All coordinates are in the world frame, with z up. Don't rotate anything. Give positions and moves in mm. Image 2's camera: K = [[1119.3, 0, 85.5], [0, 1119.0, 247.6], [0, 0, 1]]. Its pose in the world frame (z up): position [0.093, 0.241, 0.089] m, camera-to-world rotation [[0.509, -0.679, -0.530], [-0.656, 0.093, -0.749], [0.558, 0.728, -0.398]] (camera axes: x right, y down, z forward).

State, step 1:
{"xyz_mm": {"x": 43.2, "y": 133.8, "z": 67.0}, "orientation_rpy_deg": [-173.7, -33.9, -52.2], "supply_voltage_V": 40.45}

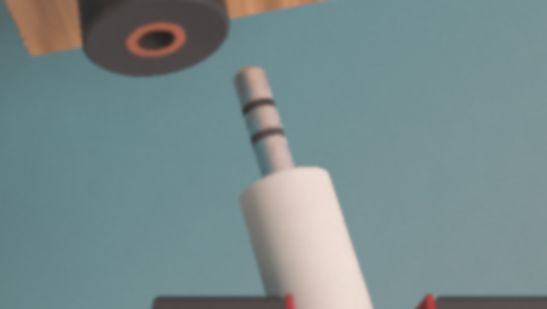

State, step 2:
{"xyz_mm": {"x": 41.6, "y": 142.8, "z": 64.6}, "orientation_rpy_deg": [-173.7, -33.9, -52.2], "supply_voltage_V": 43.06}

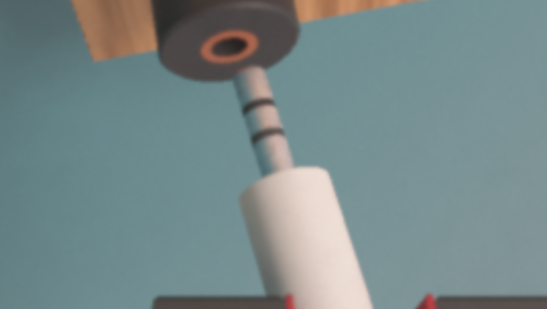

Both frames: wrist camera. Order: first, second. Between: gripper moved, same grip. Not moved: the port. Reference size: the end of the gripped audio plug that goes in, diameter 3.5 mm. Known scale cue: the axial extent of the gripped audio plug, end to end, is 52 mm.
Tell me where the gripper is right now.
{"x": 41.6, "y": 142.8, "z": 64.6}
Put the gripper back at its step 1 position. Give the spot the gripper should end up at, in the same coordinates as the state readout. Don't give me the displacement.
{"x": 43.2, "y": 133.8, "z": 67.0}
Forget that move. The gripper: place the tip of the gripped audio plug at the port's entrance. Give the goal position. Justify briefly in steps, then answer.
Now at {"x": 41.6, "y": 142.8, "z": 64.6}
Move by {"x": 1.0, "y": 1.4, "z": -2.8}
x: 41.6 + 1.0 = 42.6
y: 142.8 + 1.4 = 144.2
z: 64.6 - 2.8 = 61.8
Answer: {"x": 42.6, "y": 144.2, "z": 61.8}
